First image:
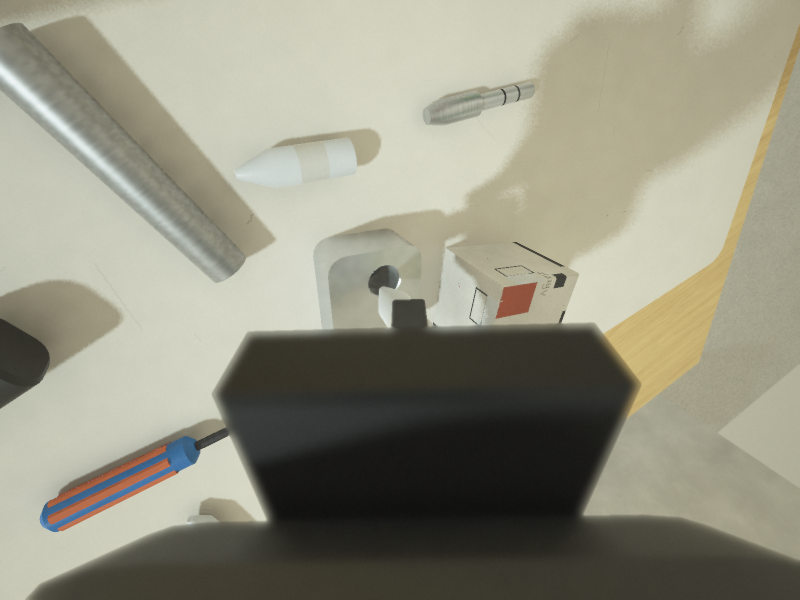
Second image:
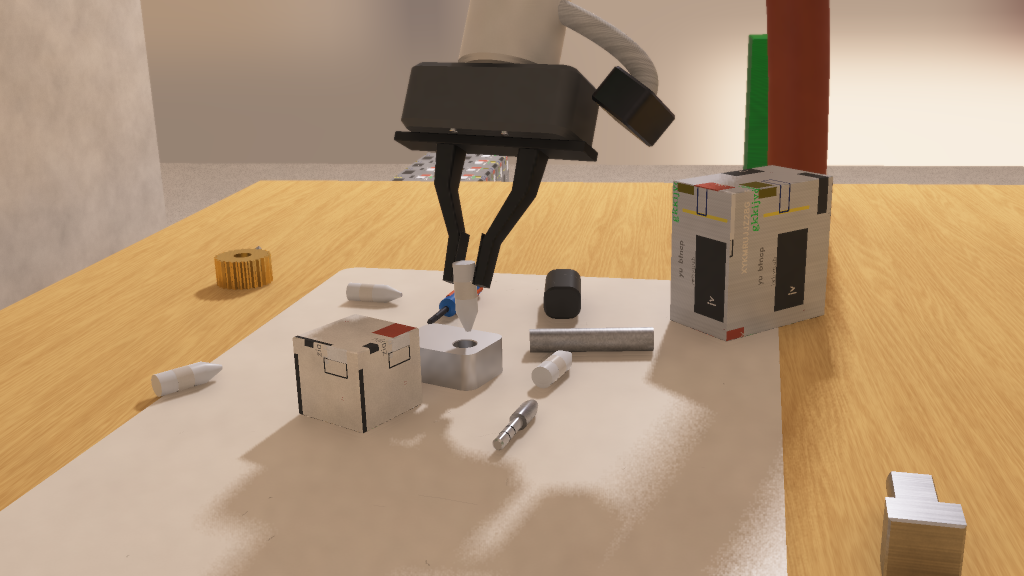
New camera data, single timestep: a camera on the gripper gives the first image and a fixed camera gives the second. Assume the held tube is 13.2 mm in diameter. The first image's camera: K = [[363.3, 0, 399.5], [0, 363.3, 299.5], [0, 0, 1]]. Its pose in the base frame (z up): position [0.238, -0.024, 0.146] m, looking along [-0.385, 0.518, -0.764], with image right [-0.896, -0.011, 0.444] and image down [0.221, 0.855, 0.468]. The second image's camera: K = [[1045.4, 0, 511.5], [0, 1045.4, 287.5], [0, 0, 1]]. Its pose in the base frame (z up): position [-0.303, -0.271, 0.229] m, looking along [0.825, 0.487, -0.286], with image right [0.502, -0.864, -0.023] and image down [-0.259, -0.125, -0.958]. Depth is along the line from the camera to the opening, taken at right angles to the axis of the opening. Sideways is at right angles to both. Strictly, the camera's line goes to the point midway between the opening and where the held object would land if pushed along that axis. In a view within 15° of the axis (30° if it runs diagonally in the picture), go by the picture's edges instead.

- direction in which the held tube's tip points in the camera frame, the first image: [-0.41, -0.53, 0.75]
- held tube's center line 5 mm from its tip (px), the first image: (387, 296)

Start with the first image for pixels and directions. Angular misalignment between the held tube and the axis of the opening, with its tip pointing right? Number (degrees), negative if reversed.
4
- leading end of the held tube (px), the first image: (382, 289)
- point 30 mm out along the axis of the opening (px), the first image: (419, 317)
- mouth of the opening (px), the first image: (384, 281)

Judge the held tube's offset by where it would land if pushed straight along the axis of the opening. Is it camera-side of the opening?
Yes.

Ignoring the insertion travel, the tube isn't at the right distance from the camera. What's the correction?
Move it farther from the camera.
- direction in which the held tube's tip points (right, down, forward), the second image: [0.05, 0.97, 0.23]
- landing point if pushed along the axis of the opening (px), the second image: (468, 341)
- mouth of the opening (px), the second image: (464, 343)
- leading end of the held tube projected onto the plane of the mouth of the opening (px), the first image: (376, 282)
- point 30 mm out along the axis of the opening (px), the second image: (462, 294)
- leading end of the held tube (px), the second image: (468, 331)
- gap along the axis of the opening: 6.7 mm
